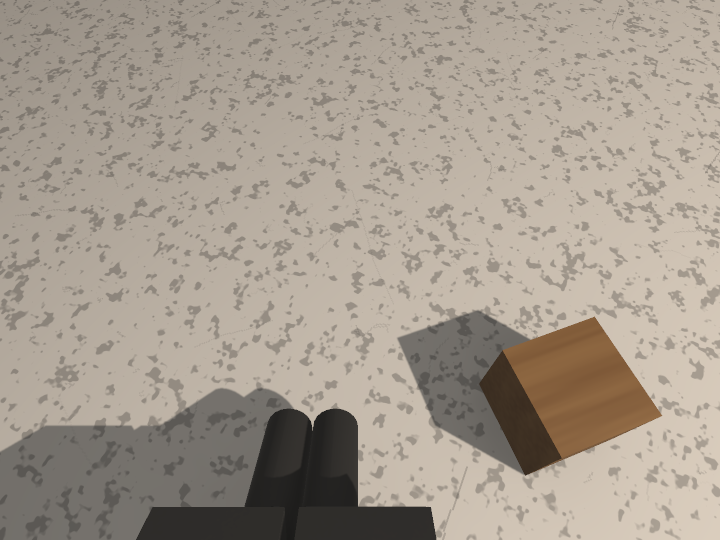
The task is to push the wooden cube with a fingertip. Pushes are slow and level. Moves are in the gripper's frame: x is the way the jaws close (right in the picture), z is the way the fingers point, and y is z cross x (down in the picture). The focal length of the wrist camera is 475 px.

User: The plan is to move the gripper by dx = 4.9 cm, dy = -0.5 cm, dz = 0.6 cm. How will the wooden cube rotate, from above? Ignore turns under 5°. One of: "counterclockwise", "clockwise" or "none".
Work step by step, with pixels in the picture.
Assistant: The push goes from (313, 432) to (526, 398).
In the picture, it goes mostly right.
The center of mass is at (559, 397). Projected to the push's height, it's at (566, 392).
The push's line passes through the center of mass.
Pushing right, through the center of mass, slides it with almost no turn.
Answer: none
